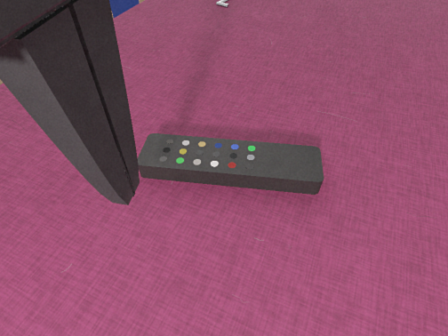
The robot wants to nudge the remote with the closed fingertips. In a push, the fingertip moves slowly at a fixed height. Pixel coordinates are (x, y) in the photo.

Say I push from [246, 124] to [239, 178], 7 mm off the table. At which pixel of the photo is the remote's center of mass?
[229, 162]

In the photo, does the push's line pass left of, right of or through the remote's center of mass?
Right of it

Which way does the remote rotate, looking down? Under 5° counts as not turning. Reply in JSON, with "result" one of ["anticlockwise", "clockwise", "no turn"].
{"result": "clockwise"}
